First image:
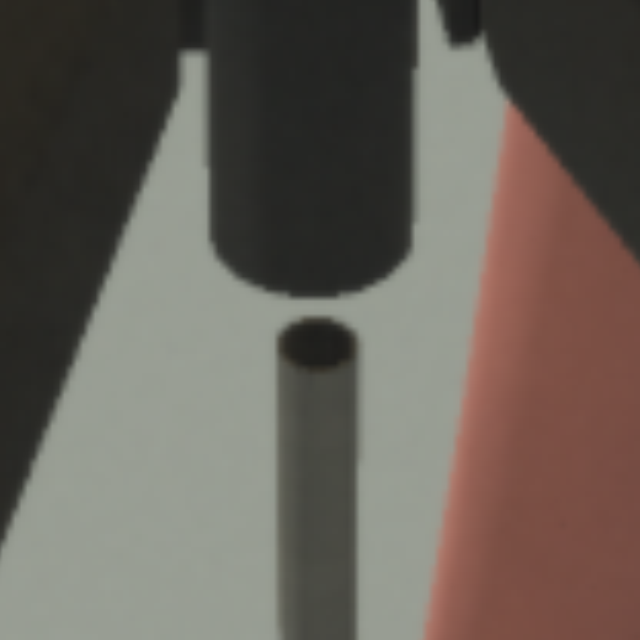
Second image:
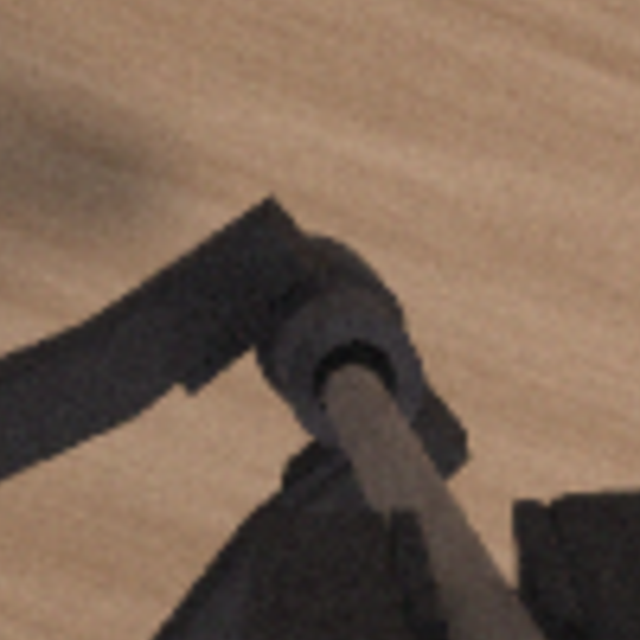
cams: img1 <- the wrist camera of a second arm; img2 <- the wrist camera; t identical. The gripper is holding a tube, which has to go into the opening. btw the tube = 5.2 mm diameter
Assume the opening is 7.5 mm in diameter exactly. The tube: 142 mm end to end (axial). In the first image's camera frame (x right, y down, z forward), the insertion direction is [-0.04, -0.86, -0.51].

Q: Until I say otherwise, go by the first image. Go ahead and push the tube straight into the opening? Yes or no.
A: Yes. It's lined up and straight, so push it straight in.

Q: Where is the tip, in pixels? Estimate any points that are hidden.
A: [317, 344]

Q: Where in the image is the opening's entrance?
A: [311, 231]

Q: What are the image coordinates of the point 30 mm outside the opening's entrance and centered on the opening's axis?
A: [312, 595]

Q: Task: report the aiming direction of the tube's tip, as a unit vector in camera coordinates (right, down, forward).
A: [-0.04, -0.86, -0.51]

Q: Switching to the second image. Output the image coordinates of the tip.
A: [353, 395]

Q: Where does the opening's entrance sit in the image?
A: [355, 382]

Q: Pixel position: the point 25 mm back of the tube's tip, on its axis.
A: [373, 431]

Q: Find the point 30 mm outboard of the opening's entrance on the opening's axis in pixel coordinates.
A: [379, 424]

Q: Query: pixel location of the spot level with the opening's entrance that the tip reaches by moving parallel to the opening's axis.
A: [347, 384]

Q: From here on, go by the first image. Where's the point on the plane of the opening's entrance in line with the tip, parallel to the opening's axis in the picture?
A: [317, 238]

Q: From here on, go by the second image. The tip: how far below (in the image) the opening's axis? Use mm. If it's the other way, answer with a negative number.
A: 0.1
